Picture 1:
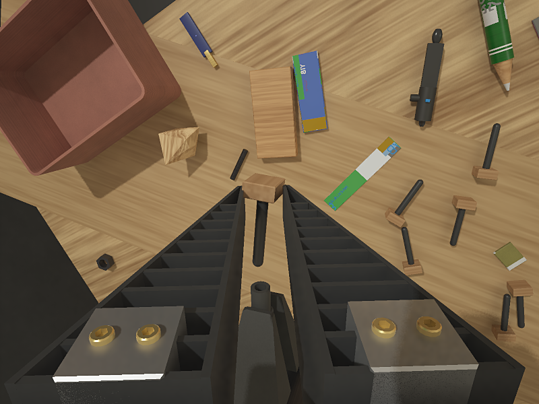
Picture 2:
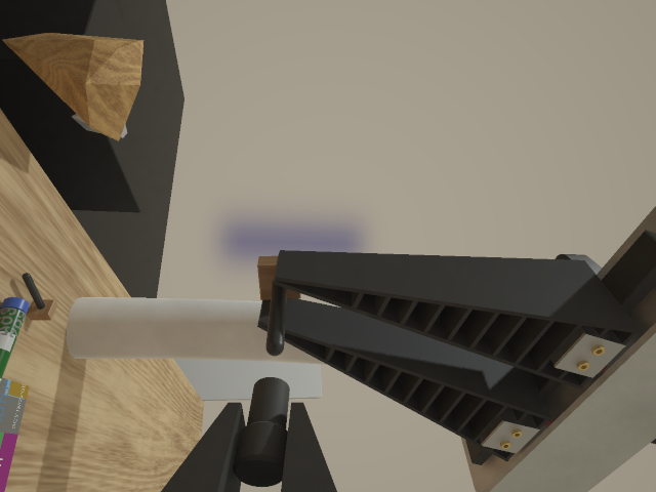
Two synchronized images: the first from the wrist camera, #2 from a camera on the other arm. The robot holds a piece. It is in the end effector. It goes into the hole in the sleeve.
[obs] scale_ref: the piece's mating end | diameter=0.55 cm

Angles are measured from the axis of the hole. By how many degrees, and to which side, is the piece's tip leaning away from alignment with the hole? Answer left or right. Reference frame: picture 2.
3 degrees, right

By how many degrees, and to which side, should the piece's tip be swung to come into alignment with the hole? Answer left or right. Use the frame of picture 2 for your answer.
3 degrees, left

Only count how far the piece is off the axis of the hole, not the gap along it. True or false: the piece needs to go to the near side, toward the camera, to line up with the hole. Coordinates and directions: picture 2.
False

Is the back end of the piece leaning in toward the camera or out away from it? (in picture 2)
away

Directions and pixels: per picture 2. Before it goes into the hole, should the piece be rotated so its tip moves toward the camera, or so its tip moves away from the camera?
It should be rotated so its tip moves away from the camera.
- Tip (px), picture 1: (257, 266)
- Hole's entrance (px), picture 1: (260, 287)
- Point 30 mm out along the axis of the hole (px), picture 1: (258, 234)
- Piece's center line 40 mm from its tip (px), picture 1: (263, 189)
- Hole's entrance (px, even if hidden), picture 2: (271, 389)
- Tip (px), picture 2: (274, 353)
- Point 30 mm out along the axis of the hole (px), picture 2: (281, 315)
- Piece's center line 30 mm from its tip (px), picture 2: (278, 294)
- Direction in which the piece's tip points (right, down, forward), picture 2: [0.06, 0.49, -0.87]
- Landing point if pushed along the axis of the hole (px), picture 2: (269, 385)
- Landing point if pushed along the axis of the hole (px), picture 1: (258, 286)
